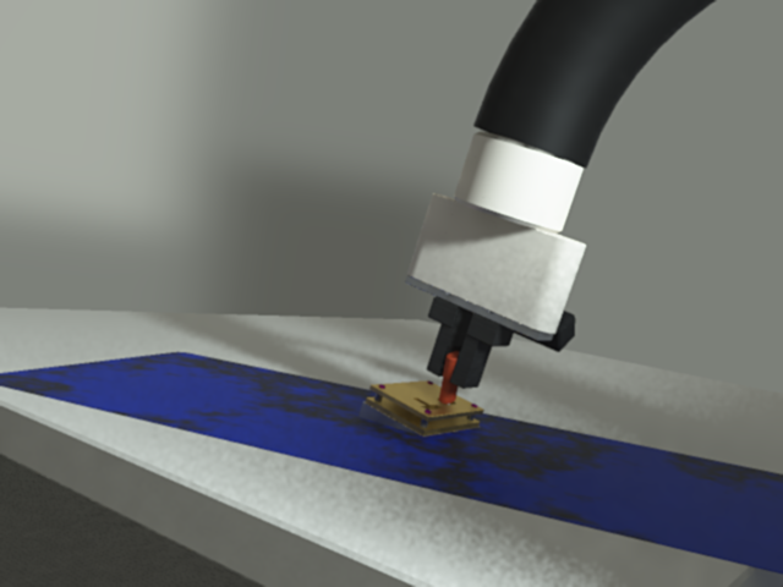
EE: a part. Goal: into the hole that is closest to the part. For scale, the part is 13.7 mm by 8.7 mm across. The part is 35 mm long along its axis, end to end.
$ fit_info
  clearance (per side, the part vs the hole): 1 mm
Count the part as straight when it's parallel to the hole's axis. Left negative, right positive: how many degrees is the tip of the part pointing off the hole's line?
7°

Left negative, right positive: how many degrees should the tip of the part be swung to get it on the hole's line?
-7°

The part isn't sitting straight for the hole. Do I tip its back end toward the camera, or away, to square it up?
Away

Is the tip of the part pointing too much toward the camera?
No

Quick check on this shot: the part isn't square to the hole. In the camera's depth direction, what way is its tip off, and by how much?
Away from the camera, 14°
